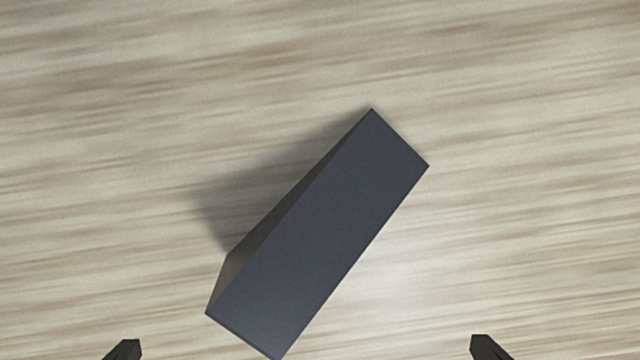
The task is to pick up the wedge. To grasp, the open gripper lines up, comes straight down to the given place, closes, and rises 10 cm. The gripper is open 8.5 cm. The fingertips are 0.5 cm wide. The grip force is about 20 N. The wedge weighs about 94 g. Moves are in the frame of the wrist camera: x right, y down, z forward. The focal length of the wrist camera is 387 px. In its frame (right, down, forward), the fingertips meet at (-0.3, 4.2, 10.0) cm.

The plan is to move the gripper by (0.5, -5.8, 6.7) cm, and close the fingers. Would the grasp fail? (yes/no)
yes
